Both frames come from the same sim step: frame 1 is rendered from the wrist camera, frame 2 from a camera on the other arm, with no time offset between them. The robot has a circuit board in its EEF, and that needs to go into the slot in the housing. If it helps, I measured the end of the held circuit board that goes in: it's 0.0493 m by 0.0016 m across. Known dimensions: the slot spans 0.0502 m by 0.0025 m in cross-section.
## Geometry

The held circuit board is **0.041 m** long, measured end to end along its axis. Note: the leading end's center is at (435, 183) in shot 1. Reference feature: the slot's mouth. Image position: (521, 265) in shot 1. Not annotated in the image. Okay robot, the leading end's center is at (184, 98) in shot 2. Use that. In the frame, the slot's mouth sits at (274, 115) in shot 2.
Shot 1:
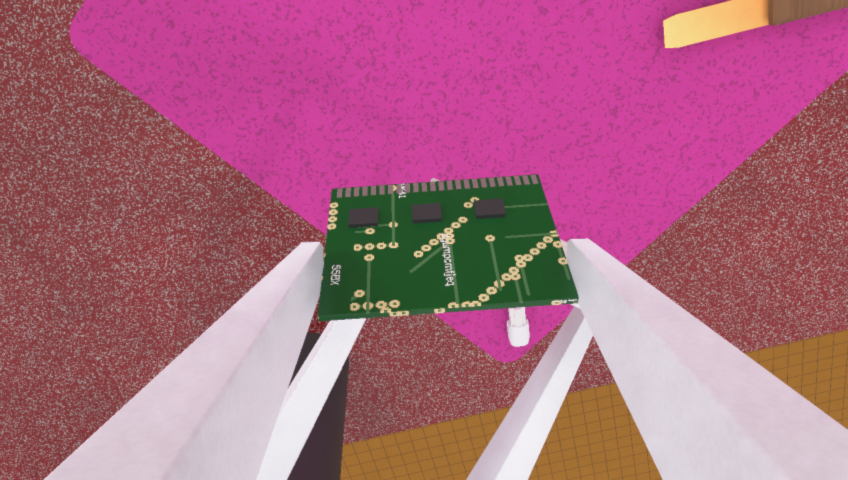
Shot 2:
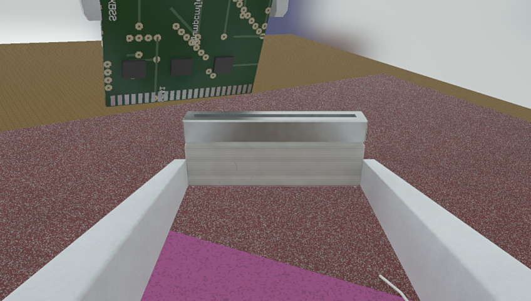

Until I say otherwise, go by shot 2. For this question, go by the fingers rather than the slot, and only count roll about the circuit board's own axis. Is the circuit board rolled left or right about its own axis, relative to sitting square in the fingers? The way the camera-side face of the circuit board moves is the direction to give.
Right
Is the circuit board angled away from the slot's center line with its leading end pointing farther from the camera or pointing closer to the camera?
Farther
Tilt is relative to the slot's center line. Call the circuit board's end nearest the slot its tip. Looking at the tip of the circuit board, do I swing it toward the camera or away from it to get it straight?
Toward
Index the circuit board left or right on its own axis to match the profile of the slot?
Left
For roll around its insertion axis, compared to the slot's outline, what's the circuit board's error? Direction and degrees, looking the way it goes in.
Counterclockwise 29.1°
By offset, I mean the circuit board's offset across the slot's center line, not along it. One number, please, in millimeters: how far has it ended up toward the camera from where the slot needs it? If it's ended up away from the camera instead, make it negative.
-13.0 mm
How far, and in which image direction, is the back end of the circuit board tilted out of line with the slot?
10.9° to the right
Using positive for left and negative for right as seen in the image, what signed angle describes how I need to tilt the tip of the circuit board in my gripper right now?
-10.9°
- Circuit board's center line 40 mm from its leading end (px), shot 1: (448, 306)
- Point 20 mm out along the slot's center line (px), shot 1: (530, 303)
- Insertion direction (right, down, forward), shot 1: [0.04, -0.39, 0.92]
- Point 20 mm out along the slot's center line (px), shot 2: (275, 50)
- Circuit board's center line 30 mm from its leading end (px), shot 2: (193, 9)
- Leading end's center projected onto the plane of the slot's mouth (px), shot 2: (185, 104)
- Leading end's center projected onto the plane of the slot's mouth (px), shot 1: (435, 180)
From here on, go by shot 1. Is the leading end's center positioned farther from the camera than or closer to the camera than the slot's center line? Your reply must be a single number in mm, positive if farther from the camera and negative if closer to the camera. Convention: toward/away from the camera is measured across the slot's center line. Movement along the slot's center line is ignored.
-24.9
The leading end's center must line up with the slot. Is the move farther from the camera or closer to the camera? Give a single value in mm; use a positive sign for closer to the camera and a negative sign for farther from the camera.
-24.9
